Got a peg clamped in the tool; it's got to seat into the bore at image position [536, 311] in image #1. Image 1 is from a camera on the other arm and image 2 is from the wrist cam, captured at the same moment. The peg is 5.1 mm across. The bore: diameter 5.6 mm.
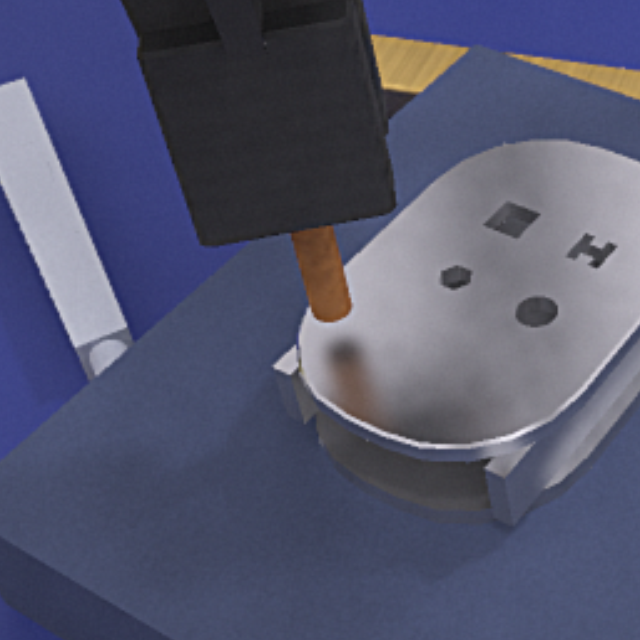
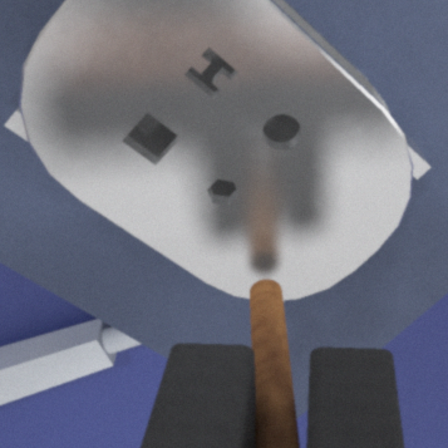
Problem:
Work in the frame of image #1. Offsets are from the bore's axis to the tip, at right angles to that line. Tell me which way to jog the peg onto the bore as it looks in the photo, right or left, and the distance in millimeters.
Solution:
Right, 25.4 millimeters
